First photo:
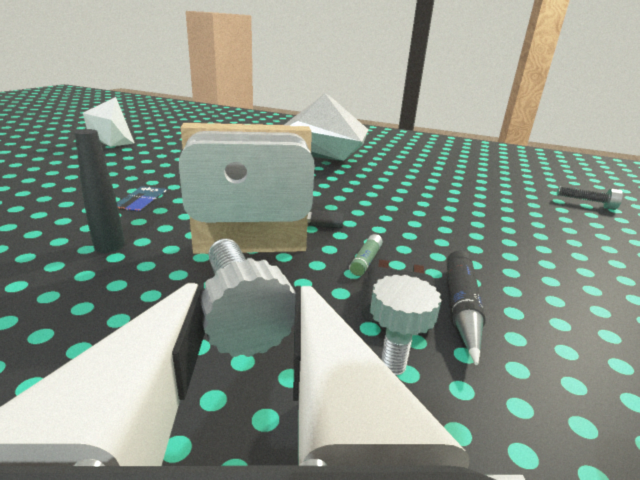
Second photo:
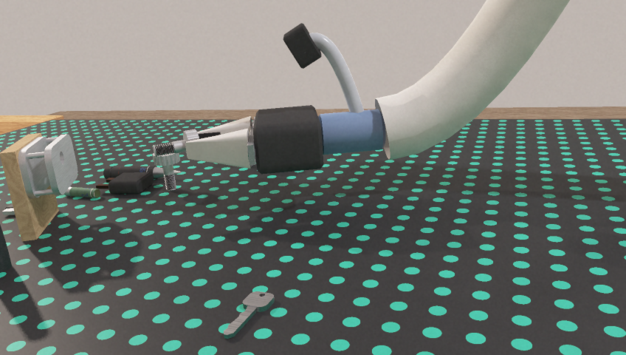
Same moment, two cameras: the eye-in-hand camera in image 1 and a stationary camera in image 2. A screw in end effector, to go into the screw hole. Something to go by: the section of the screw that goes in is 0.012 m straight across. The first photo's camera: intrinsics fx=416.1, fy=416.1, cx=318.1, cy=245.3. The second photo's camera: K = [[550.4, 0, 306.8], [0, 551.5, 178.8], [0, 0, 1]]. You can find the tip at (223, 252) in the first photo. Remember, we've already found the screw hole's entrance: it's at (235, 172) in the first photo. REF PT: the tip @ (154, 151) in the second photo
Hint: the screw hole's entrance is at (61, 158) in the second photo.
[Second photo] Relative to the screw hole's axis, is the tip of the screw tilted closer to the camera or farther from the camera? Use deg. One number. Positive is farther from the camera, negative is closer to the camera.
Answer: -14
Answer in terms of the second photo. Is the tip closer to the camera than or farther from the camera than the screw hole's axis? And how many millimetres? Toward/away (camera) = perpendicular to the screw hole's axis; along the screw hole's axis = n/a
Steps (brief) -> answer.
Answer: The second photo: tip at (154, 151), screw hole at (61, 158)
The first photo: tip at (223, 252), screw hole at (235, 172)
Let g be the gap along the axis, d the offset away from the second photo's camera, and s the offset downward in the second photo
s ≈ 3.1 mm
In the second photo it looks 81.6 mm out along the axis: 0.96 g + 0.28 d = 81.6
In the first photo it looks -2.0 mm across the axis (right is positive): 0.99 d - 0.11 s = -2.0
Solving: g = 85.5 mm, d = -1.7 mm
=> closer, 1.7 mm
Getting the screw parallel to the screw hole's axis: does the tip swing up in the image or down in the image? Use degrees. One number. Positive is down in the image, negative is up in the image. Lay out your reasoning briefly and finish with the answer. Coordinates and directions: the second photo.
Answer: Tip at (154, 151)
30 mm back along its center line: (185, 145)
If it were straight, that would be at (185, 147)
The difference has a component of 1.8 px up in the image
At about 1.03 px/mm, that's 1.8 / 1.03 = 1.7 mm
Its back end leans asin(1.7 / 30) = 3° that way, so its tip points down in the image
=> -3
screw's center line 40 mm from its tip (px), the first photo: (252, 314)
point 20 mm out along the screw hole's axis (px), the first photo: (234, 185)
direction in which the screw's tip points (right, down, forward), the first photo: [-0.39, -0.45, 0.80]
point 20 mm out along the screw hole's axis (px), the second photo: (83, 155)
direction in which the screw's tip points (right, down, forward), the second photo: [-0.91, 0.19, -0.36]
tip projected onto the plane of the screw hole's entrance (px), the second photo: (61, 161)
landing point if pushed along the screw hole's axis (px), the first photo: (231, 177)
